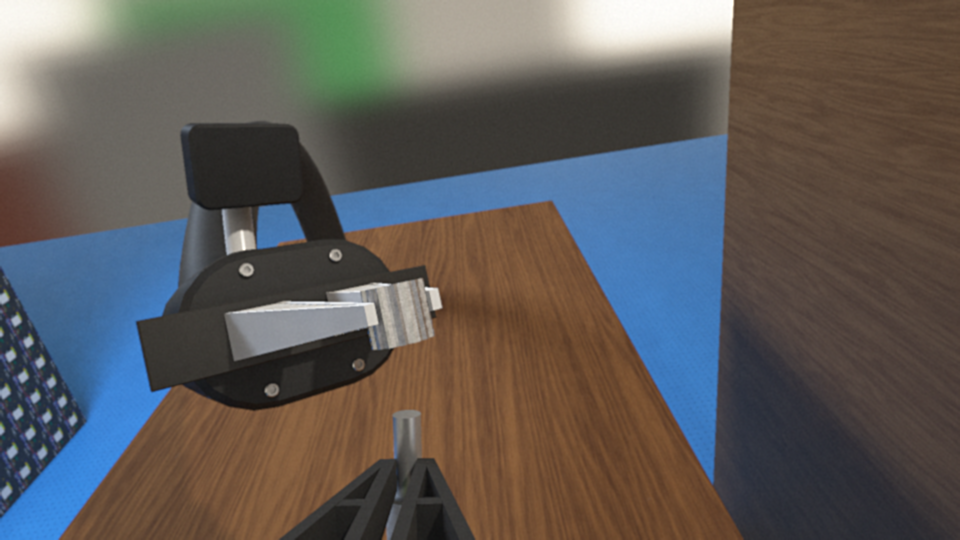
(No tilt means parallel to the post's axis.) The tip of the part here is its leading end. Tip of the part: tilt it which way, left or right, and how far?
10° to the left
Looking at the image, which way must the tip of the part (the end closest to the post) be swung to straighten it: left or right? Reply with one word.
left
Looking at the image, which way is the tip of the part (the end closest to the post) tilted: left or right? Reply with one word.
right
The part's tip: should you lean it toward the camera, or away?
away
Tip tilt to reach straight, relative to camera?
4° away from the camera.
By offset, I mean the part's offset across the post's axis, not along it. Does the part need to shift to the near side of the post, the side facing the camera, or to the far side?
far
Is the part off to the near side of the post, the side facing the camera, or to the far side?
near
